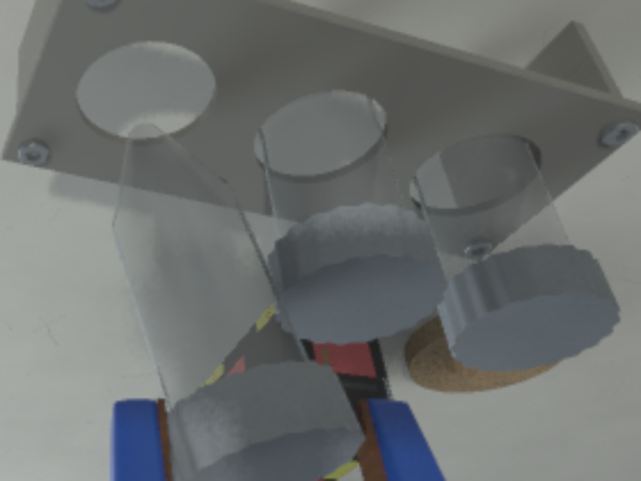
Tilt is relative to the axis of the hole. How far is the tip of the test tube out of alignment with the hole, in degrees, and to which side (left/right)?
12 degrees, left

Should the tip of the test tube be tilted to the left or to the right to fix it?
The tip should be tilted to the right.

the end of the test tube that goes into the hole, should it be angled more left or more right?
right

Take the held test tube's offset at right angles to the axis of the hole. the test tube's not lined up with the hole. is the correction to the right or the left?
to the right

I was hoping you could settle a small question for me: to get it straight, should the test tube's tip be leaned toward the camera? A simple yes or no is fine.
No

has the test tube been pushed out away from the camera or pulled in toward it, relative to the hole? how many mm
pushed out away from the camera, 6.6 mm
